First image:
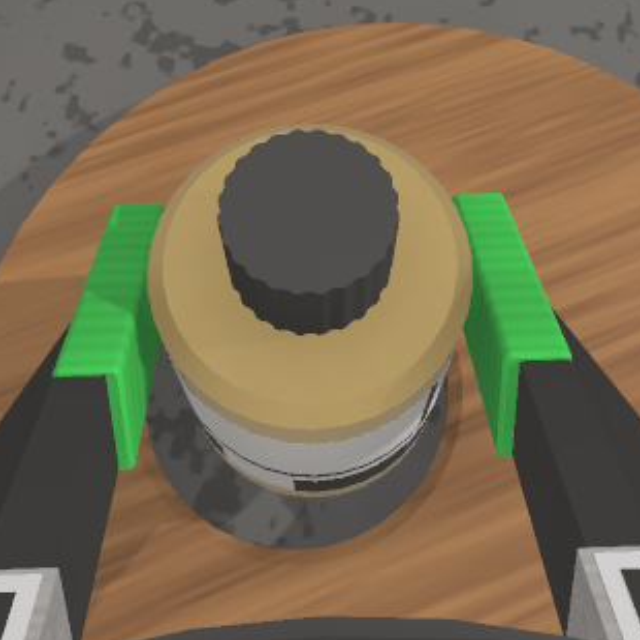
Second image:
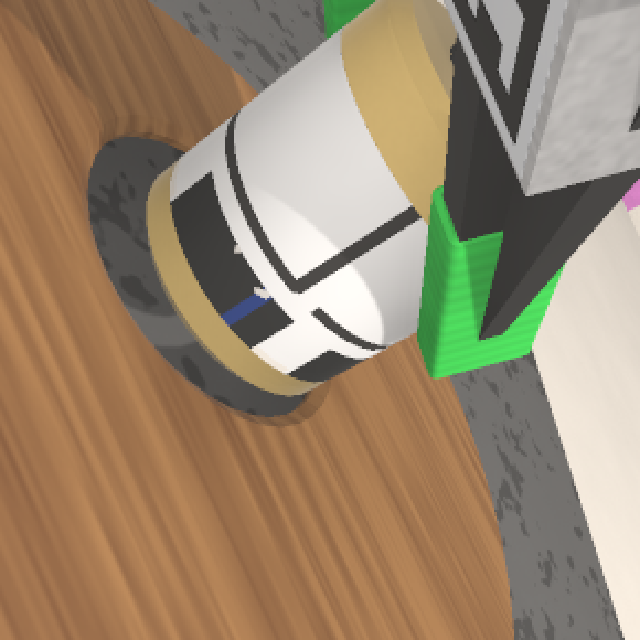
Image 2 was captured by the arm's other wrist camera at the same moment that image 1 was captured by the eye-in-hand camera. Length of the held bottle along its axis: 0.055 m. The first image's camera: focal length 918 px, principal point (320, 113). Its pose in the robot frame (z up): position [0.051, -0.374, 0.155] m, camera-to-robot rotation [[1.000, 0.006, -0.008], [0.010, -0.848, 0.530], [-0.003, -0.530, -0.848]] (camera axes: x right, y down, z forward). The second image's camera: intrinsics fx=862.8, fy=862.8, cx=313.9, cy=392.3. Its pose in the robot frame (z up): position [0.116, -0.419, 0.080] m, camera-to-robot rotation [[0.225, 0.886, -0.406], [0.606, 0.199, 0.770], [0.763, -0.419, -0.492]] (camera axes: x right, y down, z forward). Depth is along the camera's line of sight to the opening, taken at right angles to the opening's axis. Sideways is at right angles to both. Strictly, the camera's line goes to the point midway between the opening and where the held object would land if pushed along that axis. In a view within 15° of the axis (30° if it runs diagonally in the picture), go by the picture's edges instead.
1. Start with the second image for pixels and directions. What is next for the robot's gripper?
It's lined up and straight, so push it straight in.
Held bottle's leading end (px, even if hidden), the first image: (313, 369)
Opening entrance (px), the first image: (296, 380)
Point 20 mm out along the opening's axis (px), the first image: (292, 337)
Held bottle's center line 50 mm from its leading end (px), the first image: (309, 228)
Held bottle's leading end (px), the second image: (235, 285)
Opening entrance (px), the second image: (223, 267)
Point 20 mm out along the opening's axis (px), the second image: (330, 193)
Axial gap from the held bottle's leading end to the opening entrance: 0.1 mm
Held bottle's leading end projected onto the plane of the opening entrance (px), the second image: (234, 285)
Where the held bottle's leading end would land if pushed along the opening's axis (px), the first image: (313, 369)
